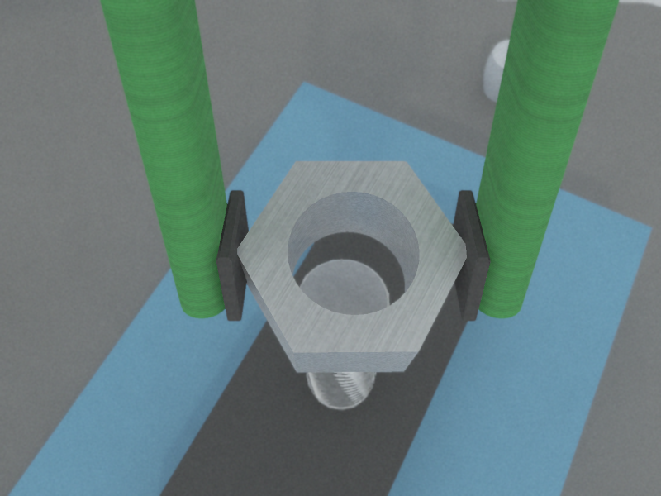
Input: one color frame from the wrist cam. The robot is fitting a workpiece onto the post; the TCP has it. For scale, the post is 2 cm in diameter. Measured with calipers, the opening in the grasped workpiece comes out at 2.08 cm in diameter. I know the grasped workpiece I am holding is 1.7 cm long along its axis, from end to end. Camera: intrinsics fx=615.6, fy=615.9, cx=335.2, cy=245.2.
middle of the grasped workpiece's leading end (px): (348, 284)
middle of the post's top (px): (342, 300)
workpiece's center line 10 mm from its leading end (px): (351, 265)
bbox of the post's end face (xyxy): [299, 260, 386, 342]
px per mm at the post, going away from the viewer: 4.6
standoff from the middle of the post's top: 14.4 mm
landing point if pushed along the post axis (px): (347, 311)
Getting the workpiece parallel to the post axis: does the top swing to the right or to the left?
left
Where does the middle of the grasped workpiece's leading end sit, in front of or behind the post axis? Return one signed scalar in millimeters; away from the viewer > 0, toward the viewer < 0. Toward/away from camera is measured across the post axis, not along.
-2.4
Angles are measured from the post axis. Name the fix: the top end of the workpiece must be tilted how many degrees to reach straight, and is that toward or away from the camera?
5 degrees away from the camera
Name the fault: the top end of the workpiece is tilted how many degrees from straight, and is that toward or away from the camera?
5 degrees toward the camera
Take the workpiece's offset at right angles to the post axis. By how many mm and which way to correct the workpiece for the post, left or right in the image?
0.9 mm left
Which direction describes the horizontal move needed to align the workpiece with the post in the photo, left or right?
Left
